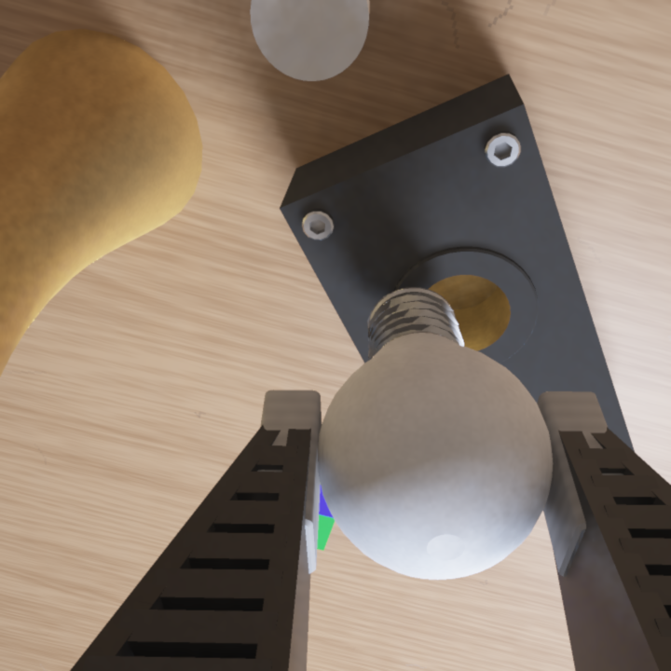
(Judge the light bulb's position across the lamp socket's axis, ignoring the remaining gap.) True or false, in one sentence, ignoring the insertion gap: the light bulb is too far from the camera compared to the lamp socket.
False, it is not too far from the camera.
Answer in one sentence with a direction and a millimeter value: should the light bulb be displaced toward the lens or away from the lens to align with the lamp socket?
It should be displaced 3.1 mm away from the lens.
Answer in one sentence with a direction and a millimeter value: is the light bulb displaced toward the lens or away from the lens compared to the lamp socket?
It is displaced 3.1 mm toward the lens.
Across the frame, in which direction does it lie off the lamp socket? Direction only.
left
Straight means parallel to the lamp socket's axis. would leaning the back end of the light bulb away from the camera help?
yes
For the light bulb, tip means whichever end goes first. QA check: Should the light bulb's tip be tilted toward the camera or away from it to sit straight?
The tip should be tilted 2° toward the camera.
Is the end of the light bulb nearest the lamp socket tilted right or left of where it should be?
left
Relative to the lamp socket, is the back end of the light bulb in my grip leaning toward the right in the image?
Yes
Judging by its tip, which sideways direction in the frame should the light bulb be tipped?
Right
